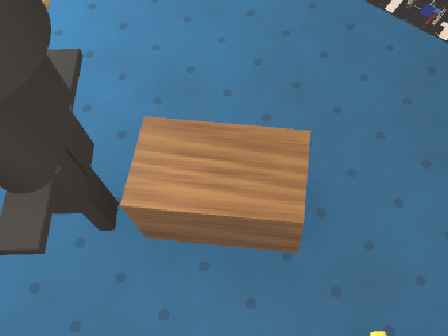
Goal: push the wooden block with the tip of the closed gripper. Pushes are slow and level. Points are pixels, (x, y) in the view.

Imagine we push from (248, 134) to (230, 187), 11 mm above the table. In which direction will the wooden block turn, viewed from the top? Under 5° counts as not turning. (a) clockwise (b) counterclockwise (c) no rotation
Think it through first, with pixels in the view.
In the view, it goes mostly down.
The center of mass is at (223, 187). Projected to the push's height, it's at (226, 197).
The push's line passes through the center of mass.
Pushing down, through the center of mass, slides it with almost no turn.
Answer: c
